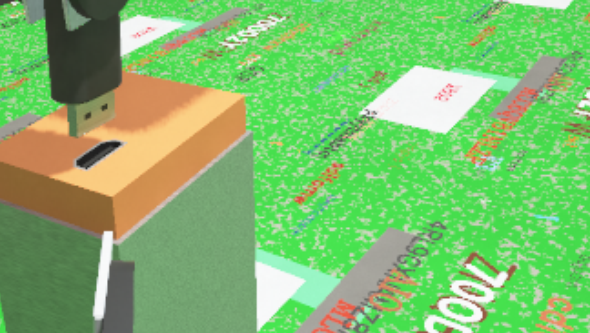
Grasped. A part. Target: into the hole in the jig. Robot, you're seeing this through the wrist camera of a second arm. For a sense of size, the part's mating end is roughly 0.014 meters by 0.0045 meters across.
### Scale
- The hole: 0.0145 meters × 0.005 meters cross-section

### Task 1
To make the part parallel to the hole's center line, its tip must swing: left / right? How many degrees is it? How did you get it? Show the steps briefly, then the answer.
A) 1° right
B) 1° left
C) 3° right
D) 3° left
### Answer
Tip at (89, 126)
20 mm back along its center line: (84, 45)
If it were straight, that would be at (80, 46)
The difference has a component of 4.8 px right
At about 4.45 px/mm, that's 4.8 / 4.45 = 1.1 mm
Its top leans asin(1.1 / 20) = 3° that way, so its tip points left
Answer: C
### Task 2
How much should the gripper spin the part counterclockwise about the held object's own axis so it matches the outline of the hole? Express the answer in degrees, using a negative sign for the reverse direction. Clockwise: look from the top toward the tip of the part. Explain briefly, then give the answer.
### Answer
Across its tip, its midline runs from (82, 124) to (97, 128)
Matched to the hole, that would run from (82, 124) to (97, 128)
So it's rolled about 0°
Answer: 0
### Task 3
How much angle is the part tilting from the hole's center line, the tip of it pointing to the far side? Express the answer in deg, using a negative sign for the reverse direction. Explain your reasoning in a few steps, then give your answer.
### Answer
If it were straight, the part would be seen about 64° from end-on
It's seen about 67° from end-on
Its top leans 67 - 64 = 3° to the far side, so its tip points to the near side
Answer: -3
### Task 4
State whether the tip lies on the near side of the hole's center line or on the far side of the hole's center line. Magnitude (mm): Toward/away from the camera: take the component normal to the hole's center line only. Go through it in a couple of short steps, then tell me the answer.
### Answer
Tip at (89, 126), hole at (97, 153)
Gap along the axis ≈ 8.2 mm
Pushed straight in, it lands at (93, 156)
Its miss has a component of 2.6 px to the near side
Scale that way ≈ 1.95 px/mm
Offset = 2.6 / 1.95 = 1.3 mm
Answer: 1.3 mm to the near side
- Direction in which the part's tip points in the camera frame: [0.04, 0.93, 0.38]
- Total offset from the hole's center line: 1.8 mm
